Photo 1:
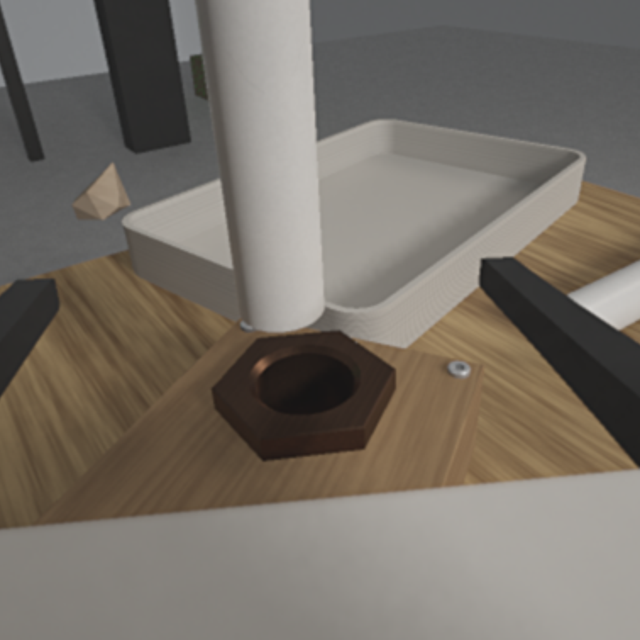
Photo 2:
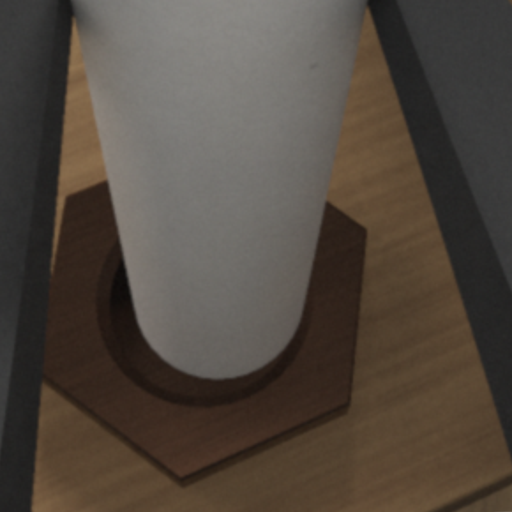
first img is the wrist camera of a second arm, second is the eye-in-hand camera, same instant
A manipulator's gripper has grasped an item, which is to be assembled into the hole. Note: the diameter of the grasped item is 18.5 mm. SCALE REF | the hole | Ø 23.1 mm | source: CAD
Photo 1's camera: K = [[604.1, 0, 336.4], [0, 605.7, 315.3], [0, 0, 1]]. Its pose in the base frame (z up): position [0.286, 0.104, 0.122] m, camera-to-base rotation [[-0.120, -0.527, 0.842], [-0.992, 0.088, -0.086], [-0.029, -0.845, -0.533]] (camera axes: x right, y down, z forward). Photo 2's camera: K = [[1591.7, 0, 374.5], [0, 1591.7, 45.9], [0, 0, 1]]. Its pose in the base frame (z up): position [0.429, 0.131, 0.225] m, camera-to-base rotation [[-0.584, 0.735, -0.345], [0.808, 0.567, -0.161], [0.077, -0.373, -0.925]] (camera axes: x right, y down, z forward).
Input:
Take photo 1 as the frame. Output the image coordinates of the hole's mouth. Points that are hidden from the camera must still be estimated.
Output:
(304, 377)
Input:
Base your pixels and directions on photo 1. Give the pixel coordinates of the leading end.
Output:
(281, 307)
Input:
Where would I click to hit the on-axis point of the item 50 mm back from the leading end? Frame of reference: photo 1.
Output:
(258, 61)
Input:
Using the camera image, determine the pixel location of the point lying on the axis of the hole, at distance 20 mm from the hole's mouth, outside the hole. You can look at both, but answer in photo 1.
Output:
(299, 303)
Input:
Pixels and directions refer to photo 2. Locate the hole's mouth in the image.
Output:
(205, 297)
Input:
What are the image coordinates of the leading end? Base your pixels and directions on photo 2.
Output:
(219, 293)
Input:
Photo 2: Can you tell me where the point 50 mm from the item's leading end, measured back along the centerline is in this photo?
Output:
(220, 144)
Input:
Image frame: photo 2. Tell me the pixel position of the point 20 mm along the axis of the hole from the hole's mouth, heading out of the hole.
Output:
(201, 256)
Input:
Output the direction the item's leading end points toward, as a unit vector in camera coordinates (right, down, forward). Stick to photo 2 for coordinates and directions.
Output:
[-0.09, 0.38, 0.92]
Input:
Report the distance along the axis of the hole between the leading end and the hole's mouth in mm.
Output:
18.2 mm
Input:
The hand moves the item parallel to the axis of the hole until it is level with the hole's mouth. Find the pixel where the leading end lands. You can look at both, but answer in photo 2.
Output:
(221, 328)
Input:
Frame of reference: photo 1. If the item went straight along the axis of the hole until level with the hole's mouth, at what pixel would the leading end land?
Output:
(287, 374)
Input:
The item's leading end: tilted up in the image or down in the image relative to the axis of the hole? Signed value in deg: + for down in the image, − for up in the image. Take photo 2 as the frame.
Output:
1
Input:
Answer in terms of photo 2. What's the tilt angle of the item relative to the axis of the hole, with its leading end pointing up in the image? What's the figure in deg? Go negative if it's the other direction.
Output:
-1
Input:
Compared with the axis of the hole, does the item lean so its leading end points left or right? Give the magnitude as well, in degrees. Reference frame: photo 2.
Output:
left, 1 degree
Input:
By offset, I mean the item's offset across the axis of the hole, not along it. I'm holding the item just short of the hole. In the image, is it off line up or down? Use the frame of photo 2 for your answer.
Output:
down
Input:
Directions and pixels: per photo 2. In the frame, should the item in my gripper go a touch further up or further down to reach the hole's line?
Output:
up
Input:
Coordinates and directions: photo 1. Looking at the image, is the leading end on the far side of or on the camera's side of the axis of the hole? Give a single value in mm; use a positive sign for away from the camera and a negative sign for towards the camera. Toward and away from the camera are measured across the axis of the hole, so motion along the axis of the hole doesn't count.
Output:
1.7
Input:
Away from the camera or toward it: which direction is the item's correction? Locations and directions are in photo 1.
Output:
Toward the camera.
